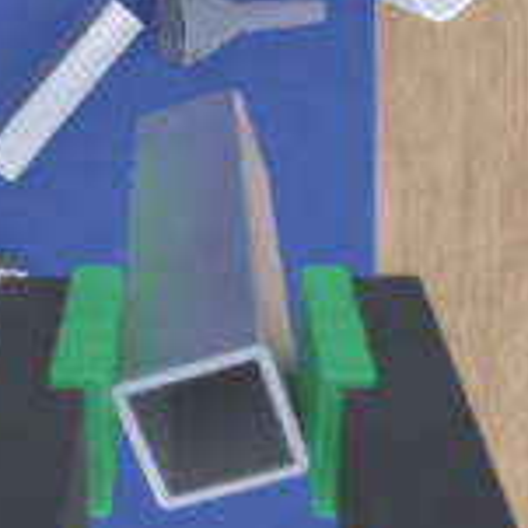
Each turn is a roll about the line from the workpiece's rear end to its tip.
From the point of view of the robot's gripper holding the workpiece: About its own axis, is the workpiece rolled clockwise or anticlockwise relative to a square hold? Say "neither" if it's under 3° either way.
Anticlockwise

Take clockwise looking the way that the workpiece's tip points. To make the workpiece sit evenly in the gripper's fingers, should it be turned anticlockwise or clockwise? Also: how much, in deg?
Clockwise, 18.3°

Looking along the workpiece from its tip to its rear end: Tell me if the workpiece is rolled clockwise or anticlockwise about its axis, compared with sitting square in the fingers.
Clockwise

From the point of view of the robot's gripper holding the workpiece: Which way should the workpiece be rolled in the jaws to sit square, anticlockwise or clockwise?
Clockwise
